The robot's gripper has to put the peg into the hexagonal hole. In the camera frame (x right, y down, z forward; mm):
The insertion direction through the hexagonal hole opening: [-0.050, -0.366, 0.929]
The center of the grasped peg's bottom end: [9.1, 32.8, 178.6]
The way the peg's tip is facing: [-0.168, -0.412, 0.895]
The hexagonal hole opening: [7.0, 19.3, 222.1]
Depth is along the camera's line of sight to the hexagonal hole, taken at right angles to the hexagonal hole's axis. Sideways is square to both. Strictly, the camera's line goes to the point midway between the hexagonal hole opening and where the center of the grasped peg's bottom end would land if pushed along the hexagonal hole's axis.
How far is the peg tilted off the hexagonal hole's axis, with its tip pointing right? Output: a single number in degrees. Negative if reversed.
-6
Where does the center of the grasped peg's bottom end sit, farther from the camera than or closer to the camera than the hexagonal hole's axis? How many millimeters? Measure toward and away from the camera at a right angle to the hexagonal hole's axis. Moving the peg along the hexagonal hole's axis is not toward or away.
closer, 3.4 mm
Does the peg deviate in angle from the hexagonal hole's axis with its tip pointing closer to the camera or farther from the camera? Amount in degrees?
closer, 4°
